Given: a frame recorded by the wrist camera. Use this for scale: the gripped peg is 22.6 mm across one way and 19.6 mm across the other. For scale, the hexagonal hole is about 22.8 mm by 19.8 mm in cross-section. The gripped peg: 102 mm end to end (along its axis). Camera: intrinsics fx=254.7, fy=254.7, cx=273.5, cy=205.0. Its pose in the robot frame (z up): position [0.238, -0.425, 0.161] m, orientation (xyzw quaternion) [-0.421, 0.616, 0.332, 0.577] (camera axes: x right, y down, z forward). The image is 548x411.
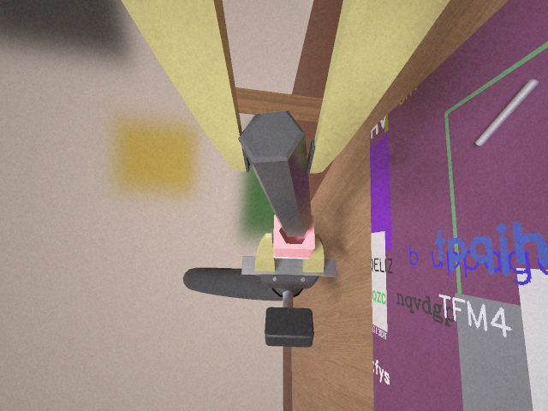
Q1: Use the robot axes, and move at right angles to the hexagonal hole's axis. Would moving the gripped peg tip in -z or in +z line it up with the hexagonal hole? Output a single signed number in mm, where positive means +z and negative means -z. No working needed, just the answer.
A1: 0.0
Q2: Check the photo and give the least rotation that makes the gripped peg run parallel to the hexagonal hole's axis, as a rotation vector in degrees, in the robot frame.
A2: [9, 1, 5]
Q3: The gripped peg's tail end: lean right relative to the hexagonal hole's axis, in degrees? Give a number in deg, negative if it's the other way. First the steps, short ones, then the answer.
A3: Tip at [295, 223]
50 mm back along its center line: [287, 195]
If it were straight, that would be at [303, 187]
The difference has a component of 13.4 px left
At about 1.94 px/mm, that's 13.4 / 1.94 = 6.9 mm
Its tail end leans asin(6.9 / 50) = 8° that way, so its tip points right
Answer: -8
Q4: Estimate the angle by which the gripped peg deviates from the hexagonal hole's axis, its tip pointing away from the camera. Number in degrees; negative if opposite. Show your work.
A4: Tip at [295, 223]
50 mm back along its center line: [287, 195]
If it were straight, that would be at [303, 187]
The difference has a component of 9.7 px toward the camera
At about 1.7 px/mm, that's 9.7 / 1.7 = 5.7 mm
Its tail end leans asin(5.7 / 50) = 7° that way, so its tip points away from the camera
Answer: +7
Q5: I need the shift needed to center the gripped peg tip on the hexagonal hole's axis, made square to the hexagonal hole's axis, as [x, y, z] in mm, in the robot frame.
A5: [-0.1, 0.0, 0.0]
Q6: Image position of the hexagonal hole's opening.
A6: [294, 231]
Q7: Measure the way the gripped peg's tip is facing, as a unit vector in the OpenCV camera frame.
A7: [0.16, 0.35, 0.92]
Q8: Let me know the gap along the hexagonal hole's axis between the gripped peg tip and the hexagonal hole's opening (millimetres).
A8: 15.8
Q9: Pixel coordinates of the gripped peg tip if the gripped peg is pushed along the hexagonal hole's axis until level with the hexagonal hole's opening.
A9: [294, 231]
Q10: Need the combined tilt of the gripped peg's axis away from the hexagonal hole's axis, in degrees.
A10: 10
